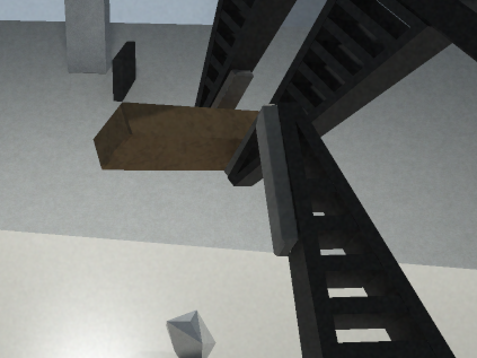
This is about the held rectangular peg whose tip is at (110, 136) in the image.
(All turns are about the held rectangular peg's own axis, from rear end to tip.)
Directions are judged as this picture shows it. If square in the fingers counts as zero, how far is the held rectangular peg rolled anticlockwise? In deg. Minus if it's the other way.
-17

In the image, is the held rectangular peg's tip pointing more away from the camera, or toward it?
Toward

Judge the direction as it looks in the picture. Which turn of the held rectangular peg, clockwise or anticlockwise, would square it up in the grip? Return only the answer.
Anticlockwise

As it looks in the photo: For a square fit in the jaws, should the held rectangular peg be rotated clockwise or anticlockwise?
Anticlockwise

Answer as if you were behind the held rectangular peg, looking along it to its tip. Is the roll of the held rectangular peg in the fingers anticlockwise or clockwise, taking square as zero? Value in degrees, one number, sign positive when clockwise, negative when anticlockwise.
-17
